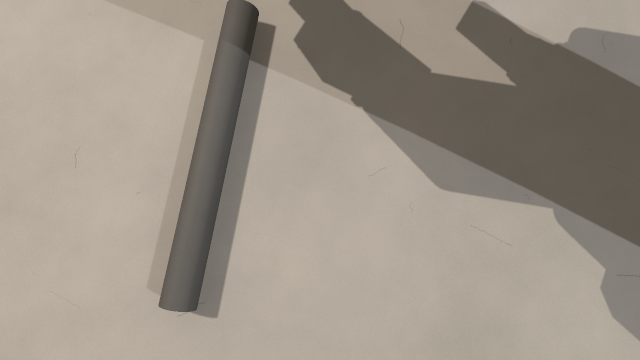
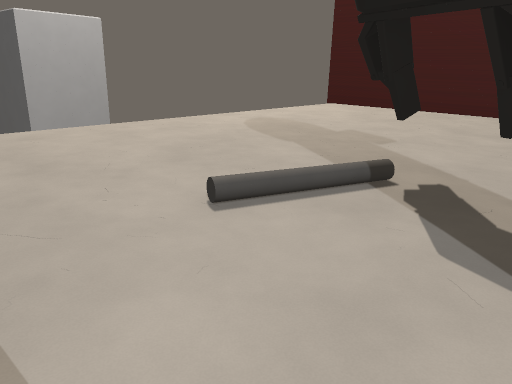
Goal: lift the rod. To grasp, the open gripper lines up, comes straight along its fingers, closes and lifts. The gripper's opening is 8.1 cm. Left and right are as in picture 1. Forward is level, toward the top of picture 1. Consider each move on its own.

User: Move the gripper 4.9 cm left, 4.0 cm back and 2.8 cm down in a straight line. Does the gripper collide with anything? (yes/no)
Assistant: no

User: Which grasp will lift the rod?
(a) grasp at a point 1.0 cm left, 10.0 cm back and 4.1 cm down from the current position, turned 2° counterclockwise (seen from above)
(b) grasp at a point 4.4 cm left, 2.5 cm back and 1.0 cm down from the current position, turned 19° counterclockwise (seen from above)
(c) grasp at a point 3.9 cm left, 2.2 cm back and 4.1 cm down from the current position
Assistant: (c)

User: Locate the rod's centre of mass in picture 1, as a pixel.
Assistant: (212, 148)

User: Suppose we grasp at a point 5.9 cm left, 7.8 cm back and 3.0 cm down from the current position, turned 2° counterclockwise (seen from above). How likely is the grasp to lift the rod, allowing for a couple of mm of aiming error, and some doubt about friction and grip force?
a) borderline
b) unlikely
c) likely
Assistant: b

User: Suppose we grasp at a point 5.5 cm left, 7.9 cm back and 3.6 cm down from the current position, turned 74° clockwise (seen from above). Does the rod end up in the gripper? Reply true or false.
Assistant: false

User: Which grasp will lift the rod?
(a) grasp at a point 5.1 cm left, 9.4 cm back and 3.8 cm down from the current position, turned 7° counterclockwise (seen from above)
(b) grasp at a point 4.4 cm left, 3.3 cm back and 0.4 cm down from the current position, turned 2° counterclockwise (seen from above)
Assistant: (a)

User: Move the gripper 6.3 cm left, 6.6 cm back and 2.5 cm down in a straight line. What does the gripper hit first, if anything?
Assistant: Nothing

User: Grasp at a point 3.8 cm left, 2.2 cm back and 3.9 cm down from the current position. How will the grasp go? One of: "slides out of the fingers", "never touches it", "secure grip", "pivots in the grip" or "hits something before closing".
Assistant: secure grip

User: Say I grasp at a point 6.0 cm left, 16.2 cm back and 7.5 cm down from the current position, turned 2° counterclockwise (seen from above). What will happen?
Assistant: A finger hits the table on the way in.
